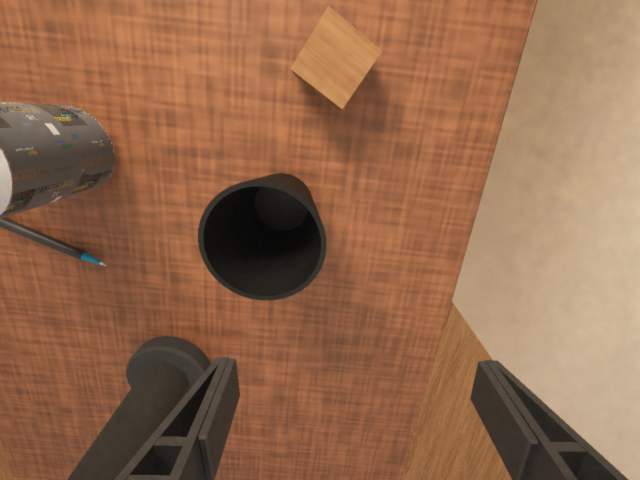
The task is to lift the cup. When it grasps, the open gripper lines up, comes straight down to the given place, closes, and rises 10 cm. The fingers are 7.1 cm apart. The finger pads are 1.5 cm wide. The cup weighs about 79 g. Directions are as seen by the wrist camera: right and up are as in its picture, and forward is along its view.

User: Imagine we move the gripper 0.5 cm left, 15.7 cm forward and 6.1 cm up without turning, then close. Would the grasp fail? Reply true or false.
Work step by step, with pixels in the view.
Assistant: Open fingertips: (281, 215) and (372, 216)
Their height above the table: 5.2 cm
Way in: clear.
The fingers overlap it by 5.3 cm from their tips.
Width at the pads: 0.9 cm
Once gripped, the pads press on it about 5° from head-on.
Weight: about 79 g
Center of mass: (274, 219), 3.6 cm horizontally from the middle of where it's gripped
The pads can hold that.
Answer: false

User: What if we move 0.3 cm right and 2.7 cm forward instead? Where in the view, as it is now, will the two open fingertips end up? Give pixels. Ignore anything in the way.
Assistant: (262, 347) and (447, 349)

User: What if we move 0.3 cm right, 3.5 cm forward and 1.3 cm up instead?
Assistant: (267, 309) and (440, 310)

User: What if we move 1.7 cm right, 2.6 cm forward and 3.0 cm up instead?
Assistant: (301, 269) and (487, 271)

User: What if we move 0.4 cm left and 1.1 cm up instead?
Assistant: (225, 339) and (459, 342)

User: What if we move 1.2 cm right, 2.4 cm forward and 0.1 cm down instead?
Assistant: (286, 351) and (474, 353)

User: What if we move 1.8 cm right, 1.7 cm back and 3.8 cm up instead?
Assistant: (293, 255) and (578, 257)

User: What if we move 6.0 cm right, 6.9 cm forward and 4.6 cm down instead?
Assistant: (388, 410) and (526, 412)
